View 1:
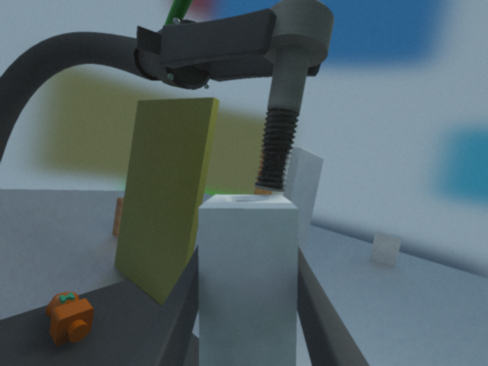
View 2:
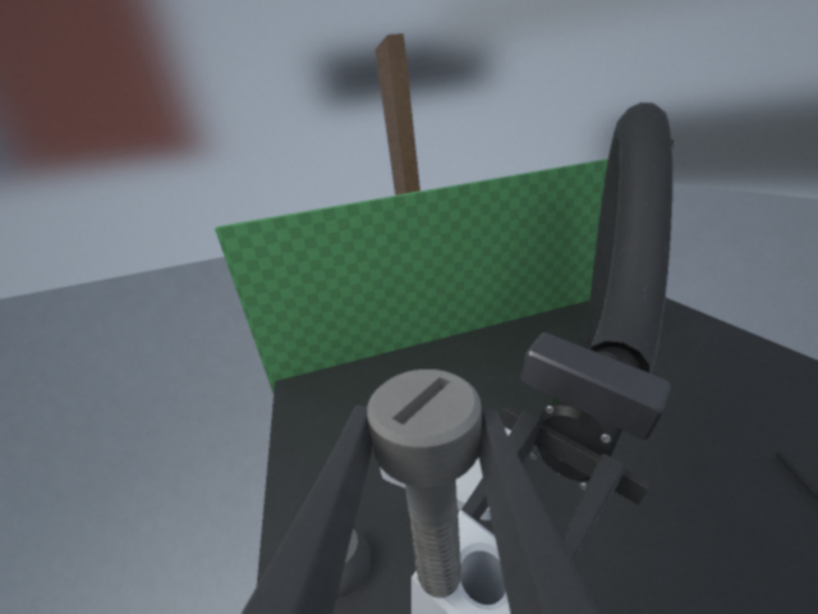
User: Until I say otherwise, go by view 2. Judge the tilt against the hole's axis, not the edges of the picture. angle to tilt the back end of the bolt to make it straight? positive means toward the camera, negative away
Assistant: +6°
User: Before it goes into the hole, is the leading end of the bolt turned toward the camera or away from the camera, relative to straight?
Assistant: toward
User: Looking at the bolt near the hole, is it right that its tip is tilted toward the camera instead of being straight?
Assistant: Yes
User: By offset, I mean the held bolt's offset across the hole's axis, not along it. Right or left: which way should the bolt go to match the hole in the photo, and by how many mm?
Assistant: Right, 15.3 mm
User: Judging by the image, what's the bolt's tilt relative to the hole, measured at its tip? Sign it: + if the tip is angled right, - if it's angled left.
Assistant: 7°
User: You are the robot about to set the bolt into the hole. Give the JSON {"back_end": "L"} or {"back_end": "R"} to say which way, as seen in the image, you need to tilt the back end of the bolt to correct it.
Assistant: {"back_end": "R"}
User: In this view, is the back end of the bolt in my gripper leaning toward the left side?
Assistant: Yes
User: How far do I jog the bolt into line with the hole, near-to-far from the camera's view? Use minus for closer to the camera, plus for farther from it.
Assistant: +6.3 mm
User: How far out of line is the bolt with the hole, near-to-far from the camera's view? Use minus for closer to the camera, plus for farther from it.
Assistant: -6.3 mm
